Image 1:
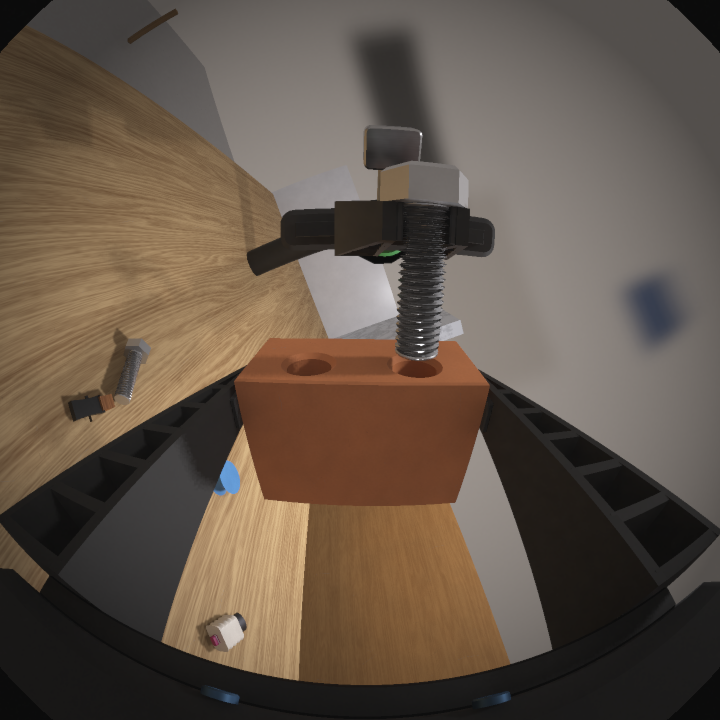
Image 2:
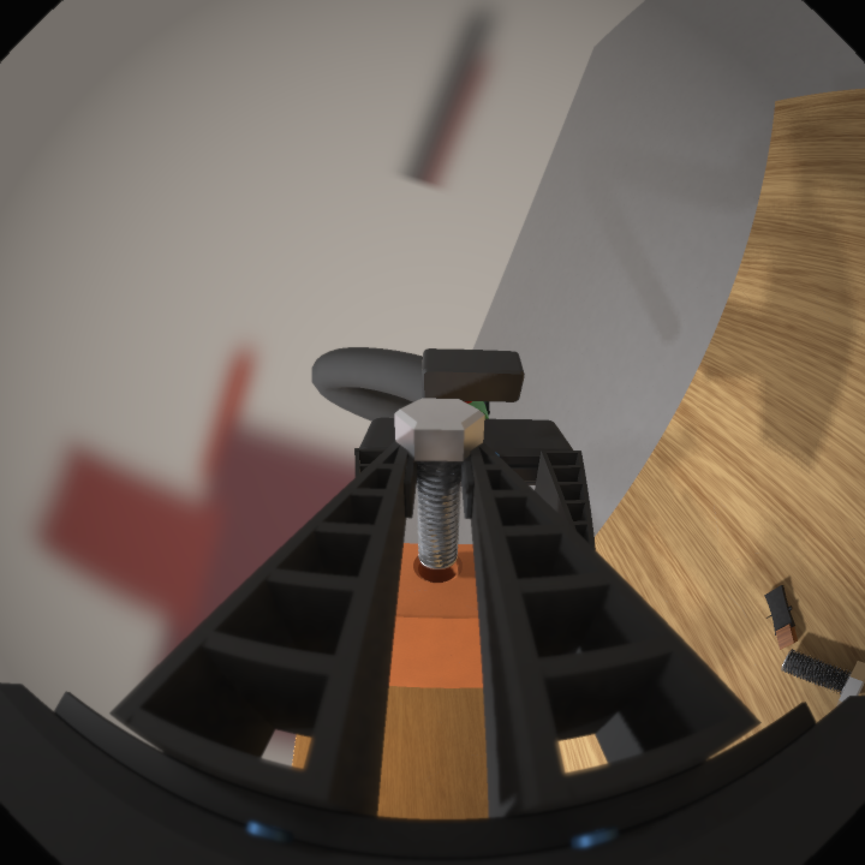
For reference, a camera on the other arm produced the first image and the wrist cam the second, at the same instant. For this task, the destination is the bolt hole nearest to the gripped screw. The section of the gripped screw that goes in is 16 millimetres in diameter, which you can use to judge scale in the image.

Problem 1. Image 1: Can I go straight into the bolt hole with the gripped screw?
Yes. It's lined up and straight, so guide it straight in.
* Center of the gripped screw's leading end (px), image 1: (416, 352)
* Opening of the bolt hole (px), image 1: (415, 364)
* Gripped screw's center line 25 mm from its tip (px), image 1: (421, 283)
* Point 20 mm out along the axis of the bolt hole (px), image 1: (419, 311)
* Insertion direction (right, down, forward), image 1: [-0.01, 0.91, 0.41]
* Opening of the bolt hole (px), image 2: (437, 565)
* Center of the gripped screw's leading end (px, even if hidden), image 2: (438, 557)
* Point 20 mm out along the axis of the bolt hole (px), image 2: (438, 528)
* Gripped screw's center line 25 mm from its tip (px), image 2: (438, 507)
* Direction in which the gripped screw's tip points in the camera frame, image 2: [0.00, 0.92, 0.40]
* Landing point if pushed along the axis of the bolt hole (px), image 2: (437, 565)
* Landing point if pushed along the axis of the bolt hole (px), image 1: (415, 364)
